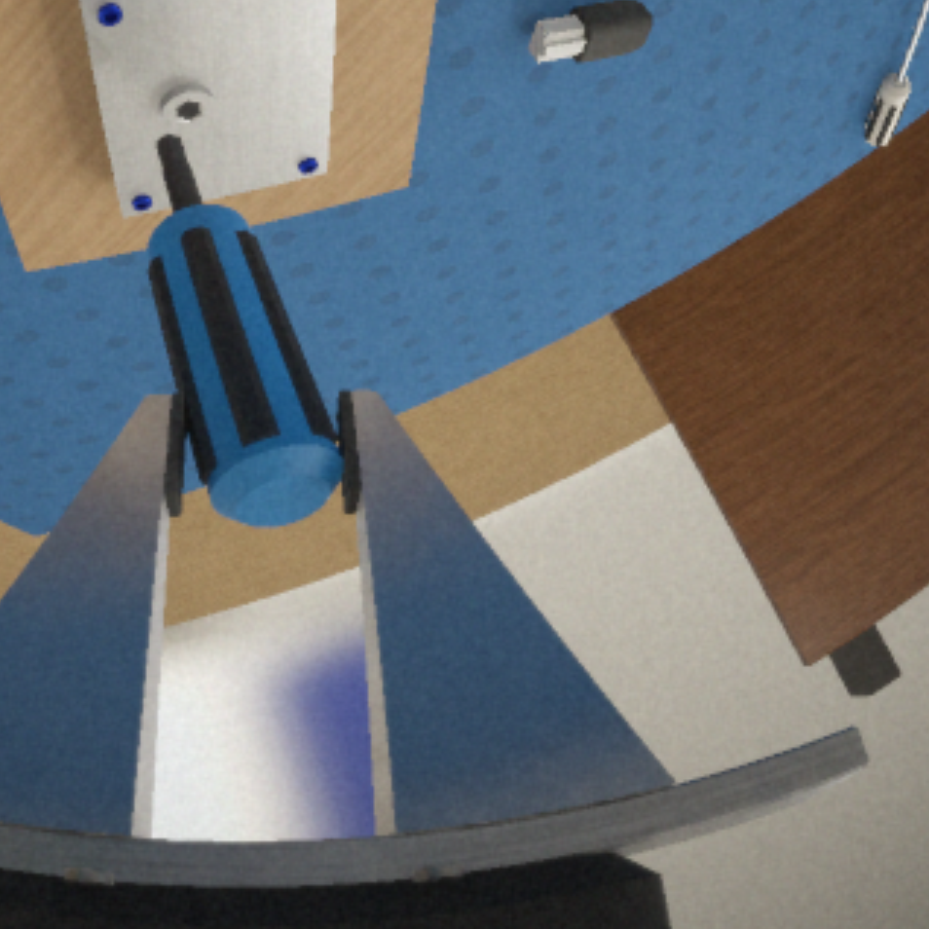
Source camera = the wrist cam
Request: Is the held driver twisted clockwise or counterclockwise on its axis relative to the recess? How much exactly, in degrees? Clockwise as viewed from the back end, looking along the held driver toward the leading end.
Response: Hard to tell from this view: probably between 13° clockwise and 25° counterclockwise. A closer look or another angle would help.
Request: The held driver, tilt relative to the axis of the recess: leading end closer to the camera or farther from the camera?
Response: farther
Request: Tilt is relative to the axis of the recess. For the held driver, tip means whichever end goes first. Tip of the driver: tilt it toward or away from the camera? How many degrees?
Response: Toward, 13°
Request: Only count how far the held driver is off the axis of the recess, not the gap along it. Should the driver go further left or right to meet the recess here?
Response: right
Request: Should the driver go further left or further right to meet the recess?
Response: right
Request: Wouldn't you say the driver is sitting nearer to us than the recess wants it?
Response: Yes
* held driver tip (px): (168, 143)
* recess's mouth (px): (188, 111)
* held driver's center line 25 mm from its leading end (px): (191, 217)
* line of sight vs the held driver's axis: 36°
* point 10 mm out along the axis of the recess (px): (198, 144)
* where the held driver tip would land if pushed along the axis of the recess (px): (158, 108)
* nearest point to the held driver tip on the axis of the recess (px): (199, 146)
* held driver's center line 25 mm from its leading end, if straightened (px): (194, 236)
